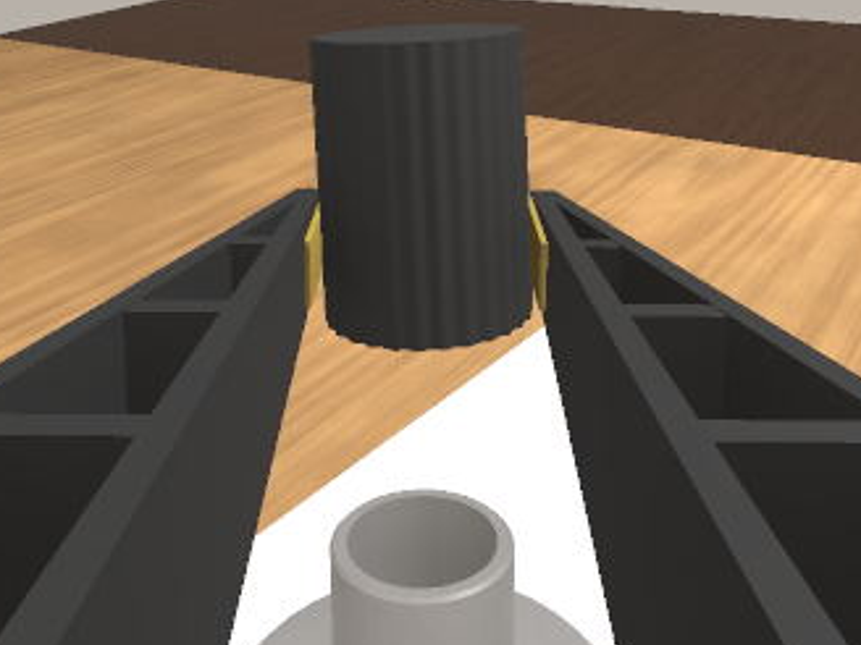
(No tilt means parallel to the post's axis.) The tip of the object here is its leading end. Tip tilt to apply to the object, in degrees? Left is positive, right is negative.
+2°

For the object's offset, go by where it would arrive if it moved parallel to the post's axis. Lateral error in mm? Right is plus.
1.0 mm

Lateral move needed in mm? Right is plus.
-1.0 mm

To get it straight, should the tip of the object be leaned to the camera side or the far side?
Lean it 2° to the far side.

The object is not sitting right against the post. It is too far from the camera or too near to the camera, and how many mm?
Too far from the camera, by 12.6 mm.
